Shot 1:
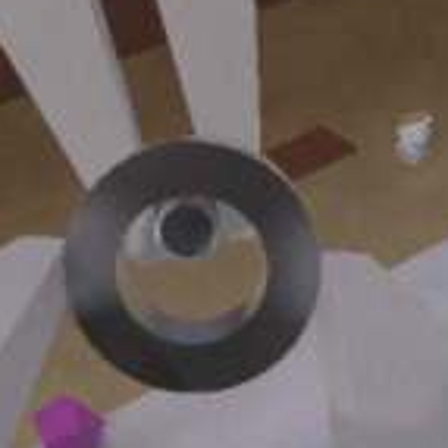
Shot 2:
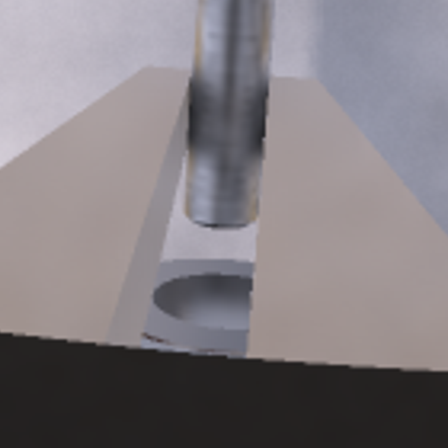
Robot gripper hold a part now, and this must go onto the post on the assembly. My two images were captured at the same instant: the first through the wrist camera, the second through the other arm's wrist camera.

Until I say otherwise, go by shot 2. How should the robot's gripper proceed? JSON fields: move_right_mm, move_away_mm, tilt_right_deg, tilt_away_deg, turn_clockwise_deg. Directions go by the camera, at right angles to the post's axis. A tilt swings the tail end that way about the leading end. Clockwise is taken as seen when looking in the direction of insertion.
{"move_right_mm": -1.4, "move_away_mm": -1.2, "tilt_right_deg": 0, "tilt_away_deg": 0, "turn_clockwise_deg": 0}
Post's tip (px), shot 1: (186, 231)
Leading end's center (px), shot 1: (195, 252)
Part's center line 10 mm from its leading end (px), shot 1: (192, 267)
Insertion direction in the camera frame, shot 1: [0.08, -0.17, 0.98]
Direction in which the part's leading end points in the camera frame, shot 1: [0.08, -0.17, 0.98]
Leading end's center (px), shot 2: (225, 300)
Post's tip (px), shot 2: (220, 219)
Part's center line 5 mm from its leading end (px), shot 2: (222, 337)
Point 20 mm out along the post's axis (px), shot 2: (208, 370)
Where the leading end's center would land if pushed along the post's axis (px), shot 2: (232, 216)
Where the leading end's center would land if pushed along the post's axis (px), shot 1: (198, 237)

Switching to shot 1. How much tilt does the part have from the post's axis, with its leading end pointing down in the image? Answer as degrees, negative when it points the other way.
0
